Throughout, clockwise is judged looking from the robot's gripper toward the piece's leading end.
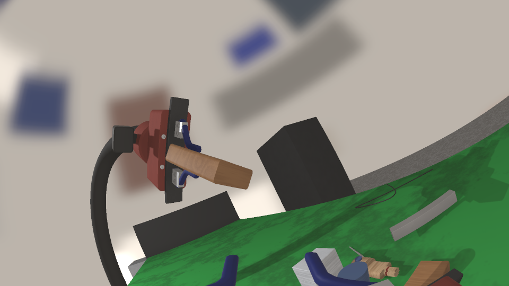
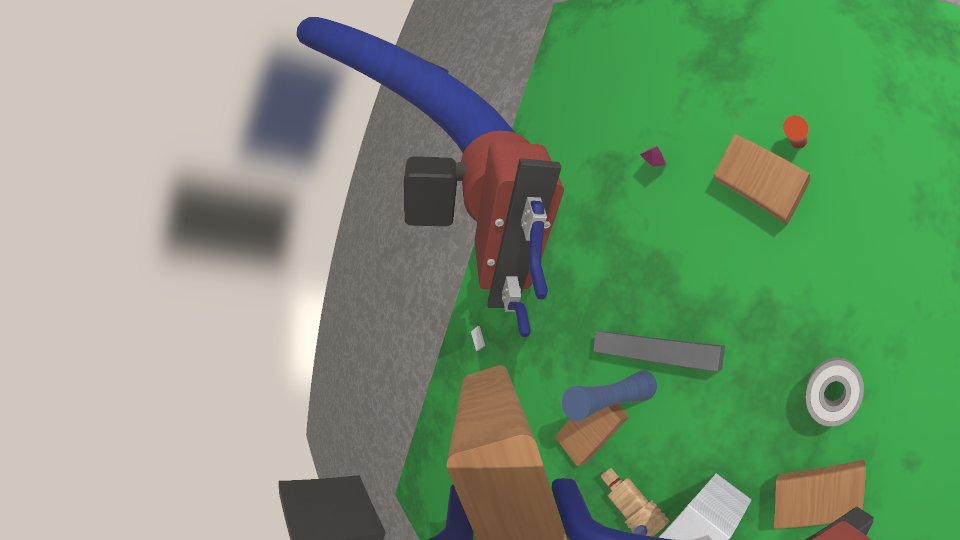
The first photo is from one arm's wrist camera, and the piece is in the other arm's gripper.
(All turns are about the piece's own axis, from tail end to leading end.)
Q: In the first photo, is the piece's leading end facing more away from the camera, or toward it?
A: Toward
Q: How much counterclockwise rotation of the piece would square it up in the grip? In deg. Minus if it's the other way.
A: -18
